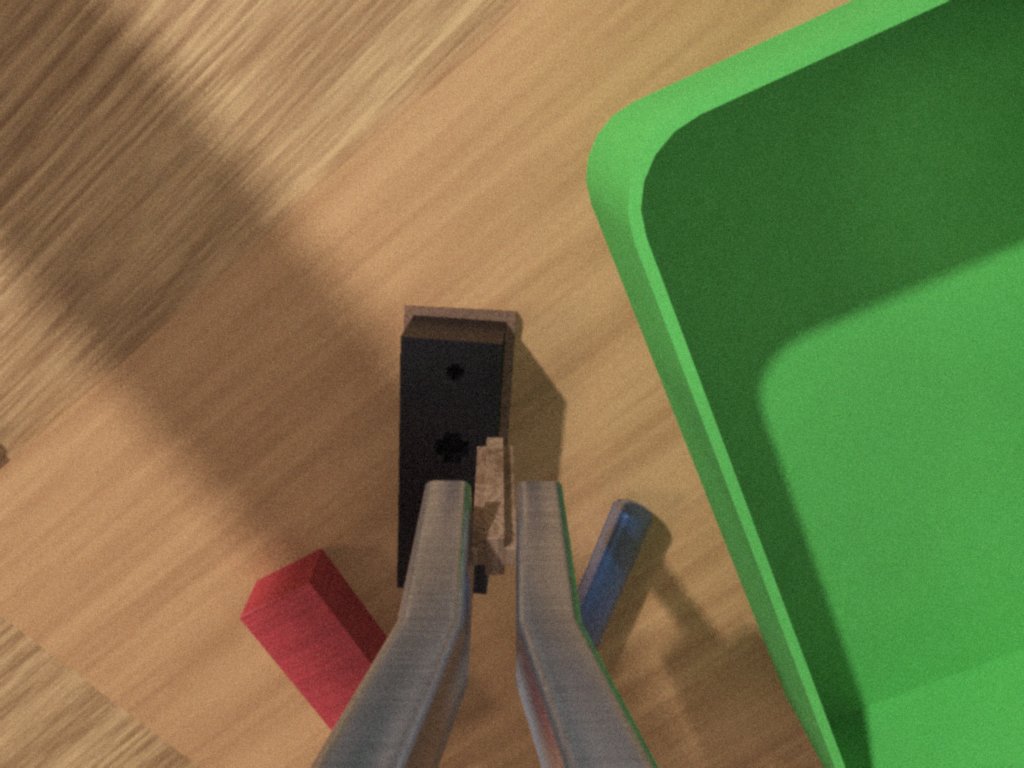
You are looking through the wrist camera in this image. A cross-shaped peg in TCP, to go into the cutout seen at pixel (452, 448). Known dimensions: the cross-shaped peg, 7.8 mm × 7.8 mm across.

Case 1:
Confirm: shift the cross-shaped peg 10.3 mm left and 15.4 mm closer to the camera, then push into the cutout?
Not yet. That move goes the wrong way. Swing the cross-shaped peg's rear end 3 deg left and 2 deg closer to the camera, pivoting on its leading end. Twist it 4 deg clockwise, as seen from its rear end. Shift the cross-shaped peg 10.3 mm left and 15.4 mm farther from the camera. Then push it straight in.
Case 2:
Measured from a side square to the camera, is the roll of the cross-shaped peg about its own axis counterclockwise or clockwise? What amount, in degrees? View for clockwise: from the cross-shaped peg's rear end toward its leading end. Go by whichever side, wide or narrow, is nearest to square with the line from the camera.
counterclockwise, 1 deg
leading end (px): x=495, y=453
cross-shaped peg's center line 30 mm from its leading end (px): x=494, y=529
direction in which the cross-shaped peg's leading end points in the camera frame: [-0.02, -0.39, 0.92]
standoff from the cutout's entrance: 30.7 mm
